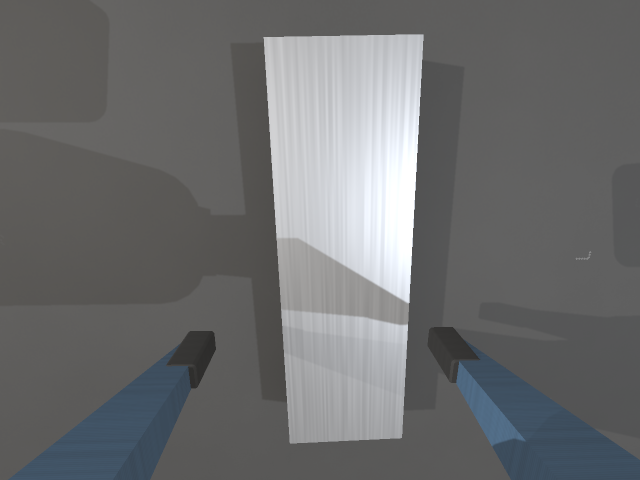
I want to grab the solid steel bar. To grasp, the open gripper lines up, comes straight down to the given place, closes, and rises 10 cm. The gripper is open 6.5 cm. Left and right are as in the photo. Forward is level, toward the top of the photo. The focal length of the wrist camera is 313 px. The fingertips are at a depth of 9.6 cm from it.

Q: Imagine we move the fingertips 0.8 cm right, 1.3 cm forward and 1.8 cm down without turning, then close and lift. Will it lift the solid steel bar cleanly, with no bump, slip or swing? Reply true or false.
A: true
